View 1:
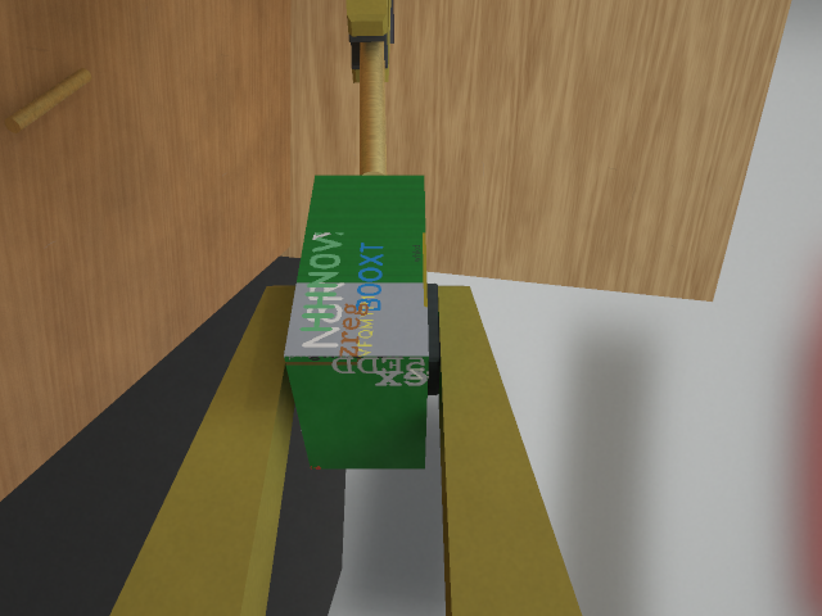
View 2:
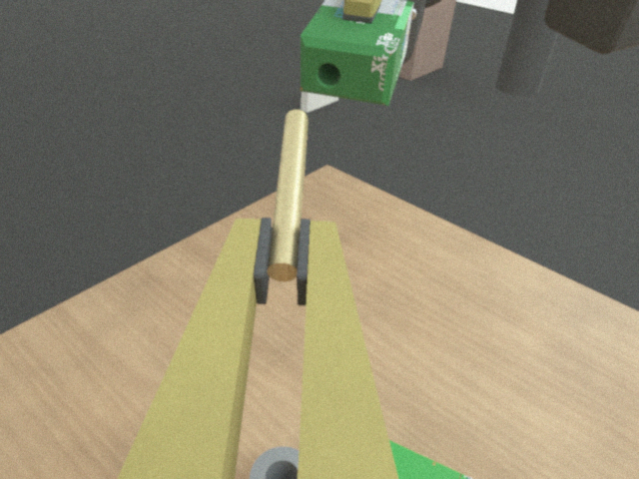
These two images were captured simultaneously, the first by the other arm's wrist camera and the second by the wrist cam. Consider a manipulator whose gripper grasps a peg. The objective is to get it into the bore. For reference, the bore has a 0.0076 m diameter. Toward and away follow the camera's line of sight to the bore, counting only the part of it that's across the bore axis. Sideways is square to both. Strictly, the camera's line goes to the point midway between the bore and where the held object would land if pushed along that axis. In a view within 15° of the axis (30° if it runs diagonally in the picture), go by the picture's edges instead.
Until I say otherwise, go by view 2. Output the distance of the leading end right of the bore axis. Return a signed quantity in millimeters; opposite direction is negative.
-2
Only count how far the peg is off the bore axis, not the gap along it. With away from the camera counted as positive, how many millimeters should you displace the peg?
-1 mm
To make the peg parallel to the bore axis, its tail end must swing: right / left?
Left
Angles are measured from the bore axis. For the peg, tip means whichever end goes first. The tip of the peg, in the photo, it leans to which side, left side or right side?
left
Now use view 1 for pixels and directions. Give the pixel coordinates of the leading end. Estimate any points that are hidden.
[373, 180]
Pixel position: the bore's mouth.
[369, 252]
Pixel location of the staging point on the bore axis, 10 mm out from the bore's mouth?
[371, 220]
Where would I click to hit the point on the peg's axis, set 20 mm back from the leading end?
[372, 117]
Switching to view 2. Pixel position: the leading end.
[296, 119]
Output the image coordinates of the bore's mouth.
[328, 75]
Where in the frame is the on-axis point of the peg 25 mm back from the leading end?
[291, 176]
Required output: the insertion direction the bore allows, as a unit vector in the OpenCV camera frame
[0.26, -0.68, 0.68]
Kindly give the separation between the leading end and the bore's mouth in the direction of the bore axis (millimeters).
27
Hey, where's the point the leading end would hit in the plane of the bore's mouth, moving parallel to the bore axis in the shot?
[321, 75]
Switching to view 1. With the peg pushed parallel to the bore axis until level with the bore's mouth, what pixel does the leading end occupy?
[367, 261]
